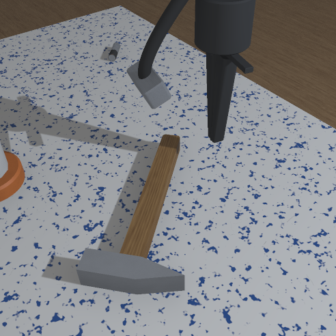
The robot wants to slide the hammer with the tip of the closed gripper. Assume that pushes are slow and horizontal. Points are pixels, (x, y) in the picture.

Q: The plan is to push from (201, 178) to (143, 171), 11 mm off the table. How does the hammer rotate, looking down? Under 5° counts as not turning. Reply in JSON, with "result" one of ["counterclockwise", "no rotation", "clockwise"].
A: {"result": "counterclockwise"}

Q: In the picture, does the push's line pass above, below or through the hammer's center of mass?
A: Above it

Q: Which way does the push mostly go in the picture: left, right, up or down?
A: left
